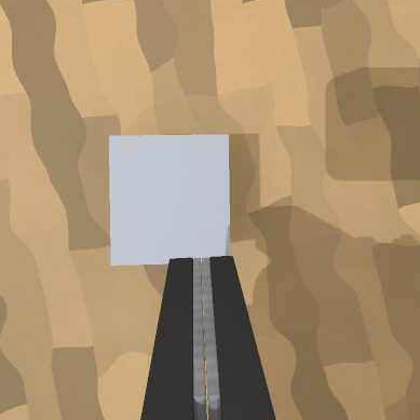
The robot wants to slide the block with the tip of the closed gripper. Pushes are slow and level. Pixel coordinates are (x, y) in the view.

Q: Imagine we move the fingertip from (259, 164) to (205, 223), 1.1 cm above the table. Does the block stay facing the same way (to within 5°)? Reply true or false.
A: false
